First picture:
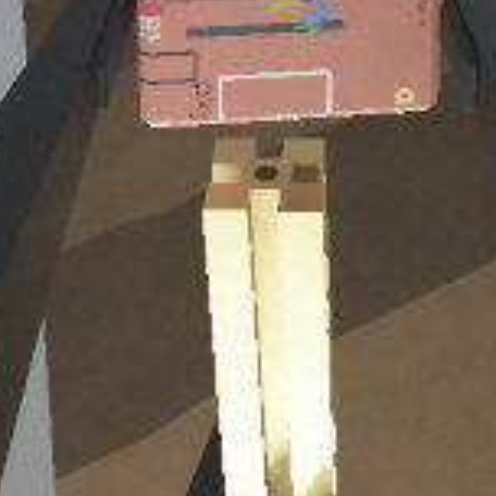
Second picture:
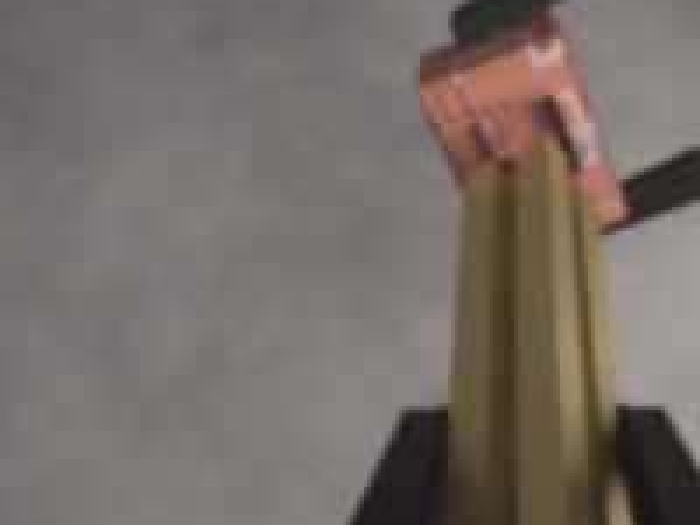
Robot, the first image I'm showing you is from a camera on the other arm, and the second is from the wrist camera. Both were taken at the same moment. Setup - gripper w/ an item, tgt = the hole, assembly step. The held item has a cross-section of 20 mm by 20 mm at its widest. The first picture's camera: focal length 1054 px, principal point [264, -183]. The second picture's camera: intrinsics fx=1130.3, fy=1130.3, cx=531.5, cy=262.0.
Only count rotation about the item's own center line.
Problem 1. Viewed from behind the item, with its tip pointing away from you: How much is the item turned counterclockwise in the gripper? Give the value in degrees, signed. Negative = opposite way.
32

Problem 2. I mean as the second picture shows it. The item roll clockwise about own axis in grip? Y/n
No

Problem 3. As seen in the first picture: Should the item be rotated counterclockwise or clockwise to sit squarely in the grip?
Counterclockwise

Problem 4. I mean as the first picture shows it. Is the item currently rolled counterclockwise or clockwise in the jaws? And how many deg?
Clockwise, 32 degrees
